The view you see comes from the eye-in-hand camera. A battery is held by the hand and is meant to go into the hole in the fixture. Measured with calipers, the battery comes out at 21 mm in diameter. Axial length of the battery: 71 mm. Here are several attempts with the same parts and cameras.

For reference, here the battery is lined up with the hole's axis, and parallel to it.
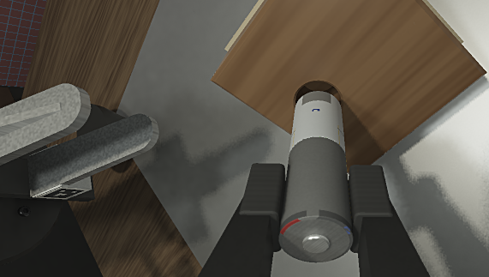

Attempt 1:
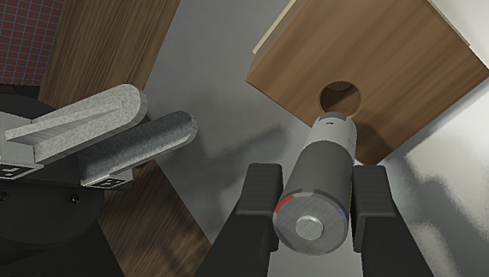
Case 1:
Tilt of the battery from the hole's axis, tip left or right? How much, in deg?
6° right

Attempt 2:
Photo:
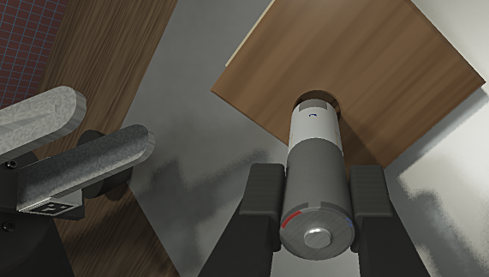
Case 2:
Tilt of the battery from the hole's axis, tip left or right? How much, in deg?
2° left

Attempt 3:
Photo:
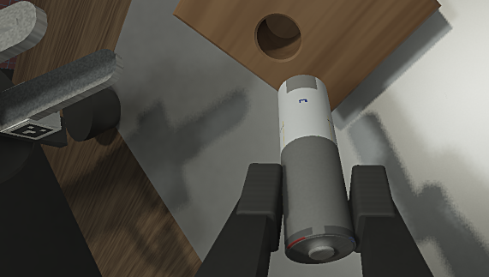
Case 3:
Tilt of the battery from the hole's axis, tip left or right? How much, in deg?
9° left

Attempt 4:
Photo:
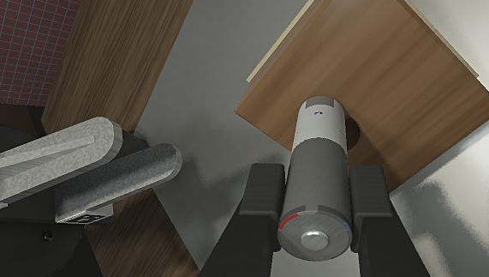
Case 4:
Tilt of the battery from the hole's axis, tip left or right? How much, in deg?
0°
